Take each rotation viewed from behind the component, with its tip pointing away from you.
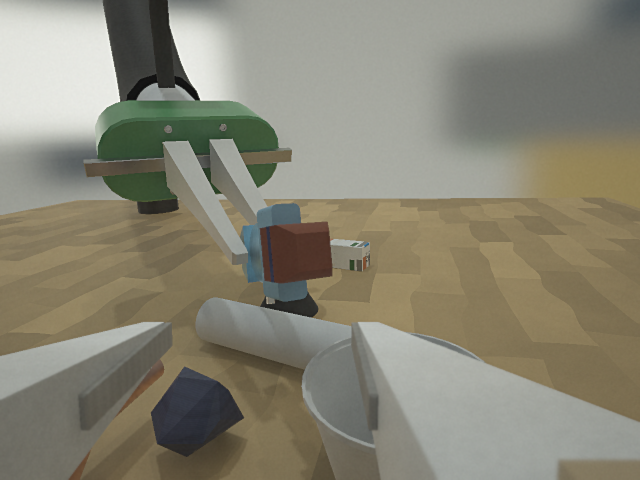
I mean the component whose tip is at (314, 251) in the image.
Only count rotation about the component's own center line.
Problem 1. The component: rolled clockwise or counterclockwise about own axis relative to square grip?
Counterclockwise
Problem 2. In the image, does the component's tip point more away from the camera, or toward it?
Toward
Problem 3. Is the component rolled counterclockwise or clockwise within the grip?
Counterclockwise
